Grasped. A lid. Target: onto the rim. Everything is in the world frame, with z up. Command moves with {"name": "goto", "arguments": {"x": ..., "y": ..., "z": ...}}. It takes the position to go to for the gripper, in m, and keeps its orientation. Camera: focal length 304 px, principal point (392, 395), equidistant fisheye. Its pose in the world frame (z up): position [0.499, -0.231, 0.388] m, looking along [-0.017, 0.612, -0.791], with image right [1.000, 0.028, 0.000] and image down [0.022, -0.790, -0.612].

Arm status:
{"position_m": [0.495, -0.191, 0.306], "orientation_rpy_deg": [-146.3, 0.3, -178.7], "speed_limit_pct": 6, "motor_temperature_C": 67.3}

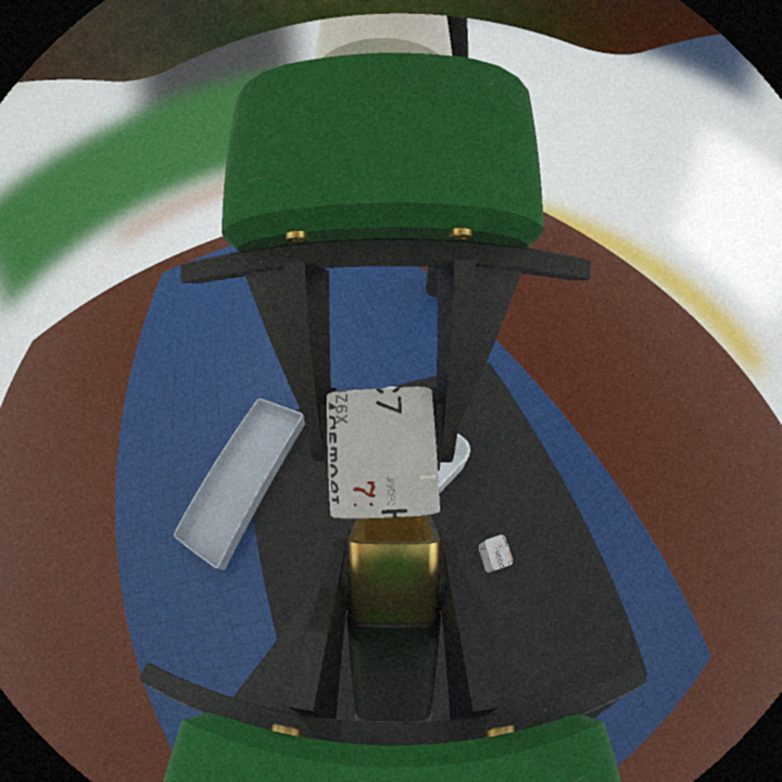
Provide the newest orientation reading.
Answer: [-146.3, 0.3, -178.7]

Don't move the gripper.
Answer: {"name": "goto", "arguments": {"x": 0.495, "y": -0.191, "z": 0.306}}

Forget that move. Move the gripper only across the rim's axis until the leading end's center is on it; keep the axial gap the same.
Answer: {"name": "goto", "arguments": {"x": 0.497, "y": -0.191, "z": 0.306}}
